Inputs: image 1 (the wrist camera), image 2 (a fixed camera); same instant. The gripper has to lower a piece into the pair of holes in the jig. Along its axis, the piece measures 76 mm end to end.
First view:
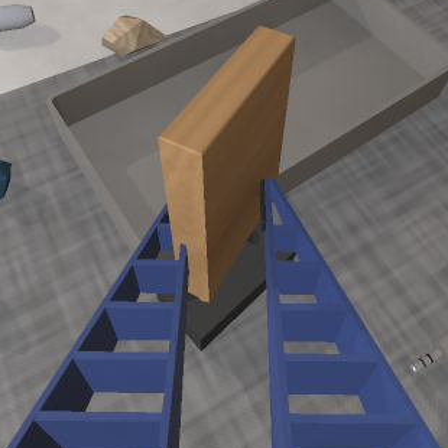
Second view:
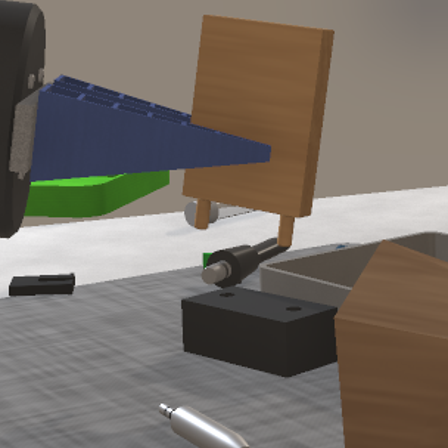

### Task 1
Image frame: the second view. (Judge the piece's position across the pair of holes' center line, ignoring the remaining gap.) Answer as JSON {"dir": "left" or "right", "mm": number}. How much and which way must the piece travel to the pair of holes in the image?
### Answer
{"dir": "right", "mm": 5.6}

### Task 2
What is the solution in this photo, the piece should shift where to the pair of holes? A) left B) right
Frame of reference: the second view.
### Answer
B

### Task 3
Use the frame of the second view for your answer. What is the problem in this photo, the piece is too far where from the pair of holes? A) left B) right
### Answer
A

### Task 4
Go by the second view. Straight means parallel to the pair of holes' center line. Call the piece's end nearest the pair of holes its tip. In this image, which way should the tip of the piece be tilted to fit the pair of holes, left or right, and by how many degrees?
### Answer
Right, 9 degrees

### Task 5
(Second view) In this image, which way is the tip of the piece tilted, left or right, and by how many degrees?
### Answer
Left, 9 degrees

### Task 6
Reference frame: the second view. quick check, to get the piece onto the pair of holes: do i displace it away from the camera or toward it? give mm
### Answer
away from the camera, 2.3 mm

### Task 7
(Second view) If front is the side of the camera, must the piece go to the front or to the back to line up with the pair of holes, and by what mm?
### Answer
To the back, 2.3 mm.

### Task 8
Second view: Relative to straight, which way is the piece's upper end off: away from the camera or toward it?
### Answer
Its upper end is off away from the camera.

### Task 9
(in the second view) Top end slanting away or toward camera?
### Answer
away

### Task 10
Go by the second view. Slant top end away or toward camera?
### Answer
toward
